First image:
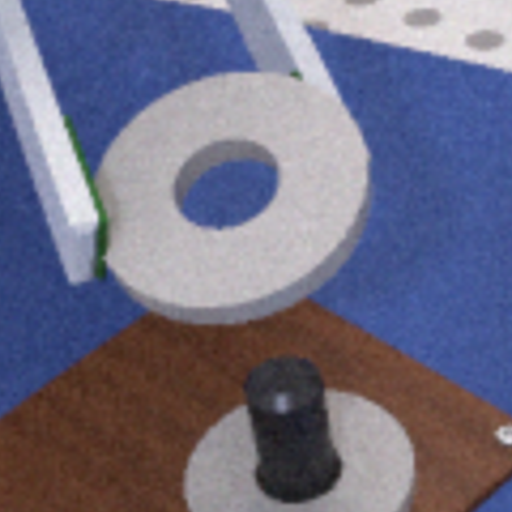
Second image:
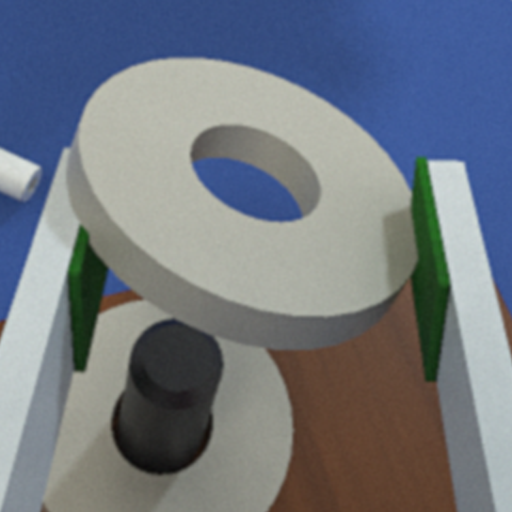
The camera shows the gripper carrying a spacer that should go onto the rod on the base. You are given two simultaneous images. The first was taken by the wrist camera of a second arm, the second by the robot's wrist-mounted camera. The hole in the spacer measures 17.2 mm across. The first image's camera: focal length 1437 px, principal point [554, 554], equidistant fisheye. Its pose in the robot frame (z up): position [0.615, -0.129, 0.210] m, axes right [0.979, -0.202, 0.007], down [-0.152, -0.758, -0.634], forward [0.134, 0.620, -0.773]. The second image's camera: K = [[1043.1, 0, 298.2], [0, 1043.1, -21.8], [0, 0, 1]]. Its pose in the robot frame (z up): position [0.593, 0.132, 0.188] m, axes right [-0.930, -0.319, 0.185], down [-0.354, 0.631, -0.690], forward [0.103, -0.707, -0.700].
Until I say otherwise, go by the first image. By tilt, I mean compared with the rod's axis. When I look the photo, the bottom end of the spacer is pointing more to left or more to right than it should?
right

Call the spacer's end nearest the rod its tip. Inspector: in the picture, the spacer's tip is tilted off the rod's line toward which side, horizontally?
Right

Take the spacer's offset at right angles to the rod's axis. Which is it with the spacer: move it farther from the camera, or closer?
Move it farther from the camera, 2.5 mm.

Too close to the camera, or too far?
Too close.

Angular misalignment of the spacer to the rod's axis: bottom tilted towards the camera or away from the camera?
Away

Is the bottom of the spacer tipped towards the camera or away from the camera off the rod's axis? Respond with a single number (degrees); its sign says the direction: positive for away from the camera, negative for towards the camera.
+19
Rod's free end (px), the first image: [281, 375]
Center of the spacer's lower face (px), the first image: [234, 203]
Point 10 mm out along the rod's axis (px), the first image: [274, 333]
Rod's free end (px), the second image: [178, 356]
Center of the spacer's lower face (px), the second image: [240, 204]
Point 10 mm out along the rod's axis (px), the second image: [185, 326]
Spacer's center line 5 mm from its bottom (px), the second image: [254, 175]
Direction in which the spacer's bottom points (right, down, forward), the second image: [-0.37, 0.82, 0.44]
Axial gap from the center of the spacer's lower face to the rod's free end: 40.9 mm
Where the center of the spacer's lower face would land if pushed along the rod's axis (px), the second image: [201, 348]
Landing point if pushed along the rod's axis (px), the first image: [267, 387]

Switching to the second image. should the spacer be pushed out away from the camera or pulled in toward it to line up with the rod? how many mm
pulled in toward the camera, 2.1 mm

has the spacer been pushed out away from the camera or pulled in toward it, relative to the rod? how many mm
pushed out away from the camera, 2.1 mm
